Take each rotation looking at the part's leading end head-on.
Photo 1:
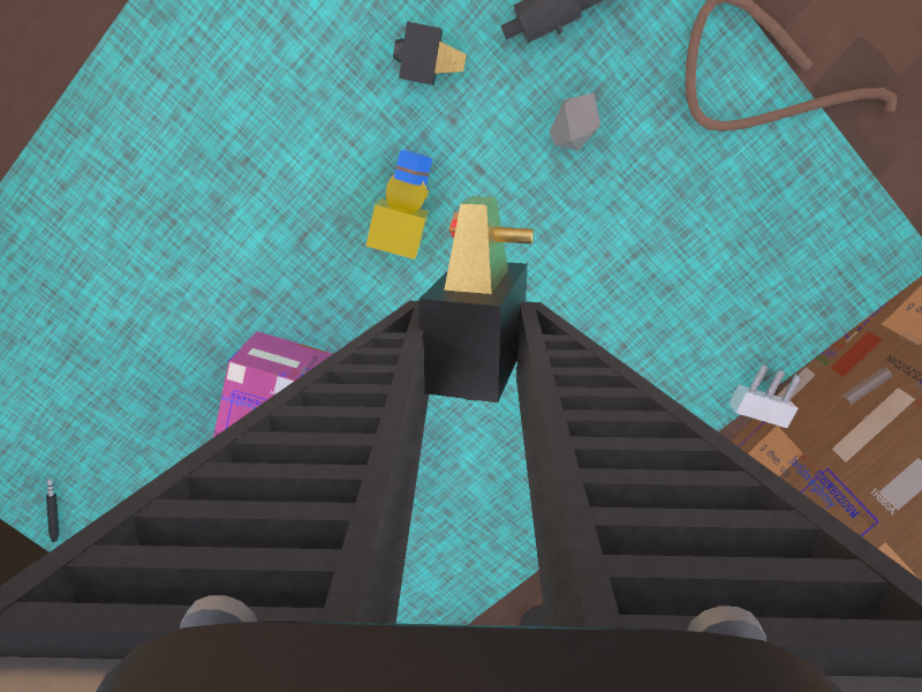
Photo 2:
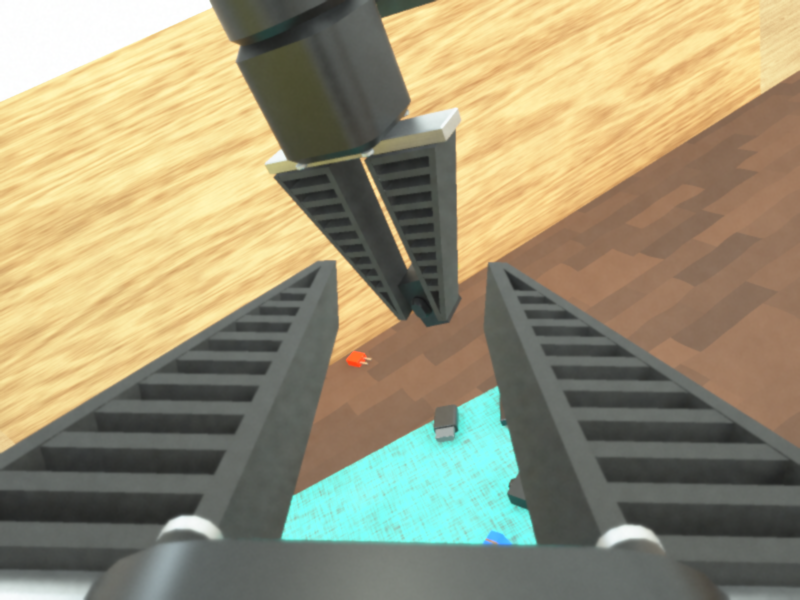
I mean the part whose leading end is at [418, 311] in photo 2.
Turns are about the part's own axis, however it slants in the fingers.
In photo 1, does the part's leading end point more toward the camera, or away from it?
Away
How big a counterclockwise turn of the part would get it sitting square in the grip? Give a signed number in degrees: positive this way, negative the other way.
-13.4
